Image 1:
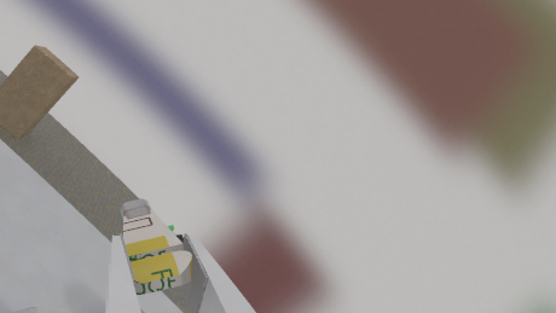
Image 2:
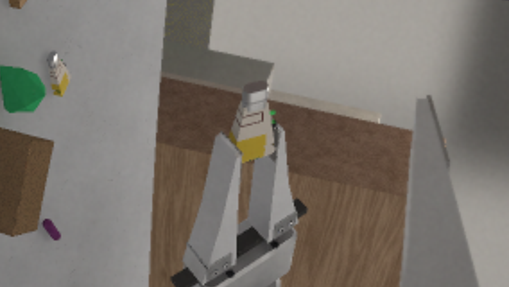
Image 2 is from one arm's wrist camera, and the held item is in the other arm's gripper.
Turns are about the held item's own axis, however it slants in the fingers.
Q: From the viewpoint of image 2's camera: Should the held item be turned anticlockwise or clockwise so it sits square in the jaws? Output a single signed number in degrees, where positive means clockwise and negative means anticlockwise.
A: -16
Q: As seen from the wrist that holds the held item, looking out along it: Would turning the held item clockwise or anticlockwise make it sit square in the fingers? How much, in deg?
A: clockwise, 16 degrees
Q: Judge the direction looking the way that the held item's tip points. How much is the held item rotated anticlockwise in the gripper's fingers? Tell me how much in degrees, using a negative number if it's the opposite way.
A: 16
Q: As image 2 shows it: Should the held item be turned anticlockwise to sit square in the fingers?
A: yes
